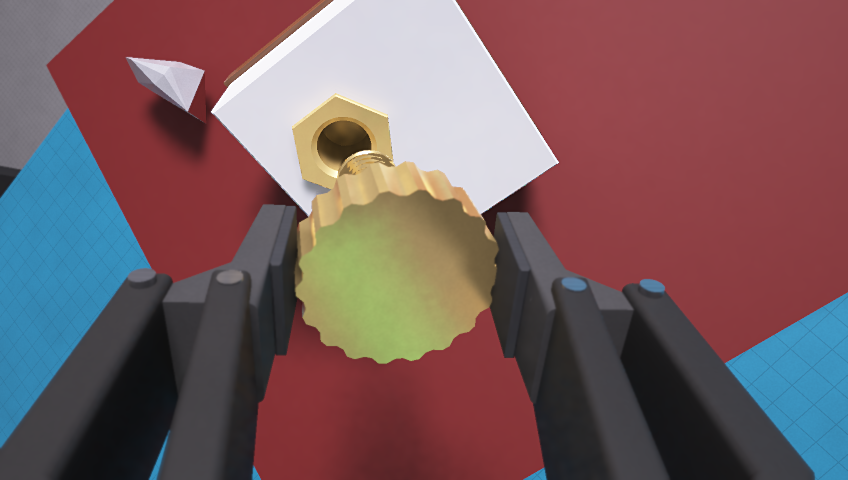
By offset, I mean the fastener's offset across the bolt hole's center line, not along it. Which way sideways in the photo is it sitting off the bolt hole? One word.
right
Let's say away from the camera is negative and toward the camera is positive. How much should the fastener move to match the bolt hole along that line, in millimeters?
-4.5 mm
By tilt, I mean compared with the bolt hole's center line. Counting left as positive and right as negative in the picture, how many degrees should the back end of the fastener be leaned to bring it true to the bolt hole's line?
6.5°
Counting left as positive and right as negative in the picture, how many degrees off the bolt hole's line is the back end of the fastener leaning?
-6.5°
